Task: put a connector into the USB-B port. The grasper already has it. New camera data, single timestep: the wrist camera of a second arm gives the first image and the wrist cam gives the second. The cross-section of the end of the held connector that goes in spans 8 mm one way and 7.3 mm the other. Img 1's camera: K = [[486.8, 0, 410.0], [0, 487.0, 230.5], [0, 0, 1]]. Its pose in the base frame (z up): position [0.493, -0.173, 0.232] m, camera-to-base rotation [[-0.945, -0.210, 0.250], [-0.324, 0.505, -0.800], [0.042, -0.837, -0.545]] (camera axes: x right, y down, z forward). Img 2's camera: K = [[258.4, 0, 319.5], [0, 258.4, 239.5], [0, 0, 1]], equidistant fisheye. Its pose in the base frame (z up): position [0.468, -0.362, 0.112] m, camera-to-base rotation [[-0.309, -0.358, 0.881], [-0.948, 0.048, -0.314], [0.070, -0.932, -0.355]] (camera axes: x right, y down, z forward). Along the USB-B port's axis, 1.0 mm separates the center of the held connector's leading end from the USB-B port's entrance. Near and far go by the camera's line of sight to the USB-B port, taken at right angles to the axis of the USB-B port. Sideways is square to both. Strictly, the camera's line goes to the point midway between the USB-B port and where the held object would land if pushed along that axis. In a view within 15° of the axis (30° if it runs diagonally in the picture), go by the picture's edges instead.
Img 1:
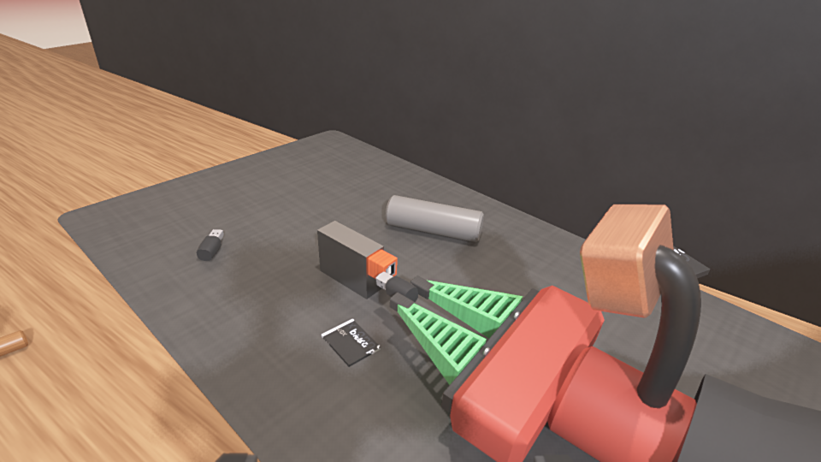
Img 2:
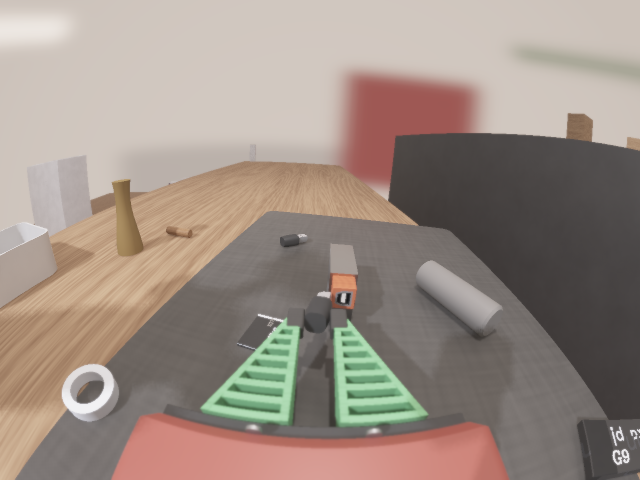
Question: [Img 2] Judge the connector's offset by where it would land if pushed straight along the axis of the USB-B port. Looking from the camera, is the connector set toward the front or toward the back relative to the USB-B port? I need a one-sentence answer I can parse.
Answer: It is set toward the front.
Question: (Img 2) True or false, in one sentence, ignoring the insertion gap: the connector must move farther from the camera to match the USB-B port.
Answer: True, it must move farther from the camera.
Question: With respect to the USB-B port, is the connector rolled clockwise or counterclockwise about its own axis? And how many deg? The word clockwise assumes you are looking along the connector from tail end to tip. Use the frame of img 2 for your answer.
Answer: Counterclockwise, 2°
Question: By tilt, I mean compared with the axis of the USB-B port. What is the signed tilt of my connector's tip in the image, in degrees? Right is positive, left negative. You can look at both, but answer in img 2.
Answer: 7°
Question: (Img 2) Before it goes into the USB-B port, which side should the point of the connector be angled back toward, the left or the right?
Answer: It should be angled back toward the left.
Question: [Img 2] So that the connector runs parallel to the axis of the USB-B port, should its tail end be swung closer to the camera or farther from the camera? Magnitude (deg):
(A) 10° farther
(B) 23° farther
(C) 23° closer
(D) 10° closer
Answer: A
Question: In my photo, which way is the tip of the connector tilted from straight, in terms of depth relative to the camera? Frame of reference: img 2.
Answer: Away from the camera
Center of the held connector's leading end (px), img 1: (380, 278)
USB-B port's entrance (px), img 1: (390, 270)
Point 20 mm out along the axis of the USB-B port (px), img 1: (413, 283)
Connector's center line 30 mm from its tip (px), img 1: (411, 295)
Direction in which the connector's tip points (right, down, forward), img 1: [-0.68, -0.29, 0.68]
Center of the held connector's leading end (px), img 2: (324, 297)
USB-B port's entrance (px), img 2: (343, 298)
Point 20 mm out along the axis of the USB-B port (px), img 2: (344, 319)
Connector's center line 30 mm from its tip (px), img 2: (315, 322)
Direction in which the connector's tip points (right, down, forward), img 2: [0.16, -0.19, 0.97]
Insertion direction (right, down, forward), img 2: [0.04, -0.35, 0.93]
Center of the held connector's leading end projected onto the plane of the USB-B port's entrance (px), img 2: (324, 296)
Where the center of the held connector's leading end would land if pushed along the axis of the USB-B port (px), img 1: (379, 278)
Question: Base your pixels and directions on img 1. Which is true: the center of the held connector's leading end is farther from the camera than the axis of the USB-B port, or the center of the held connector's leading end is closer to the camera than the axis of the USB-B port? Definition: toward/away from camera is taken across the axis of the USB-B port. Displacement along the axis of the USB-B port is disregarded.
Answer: Closer
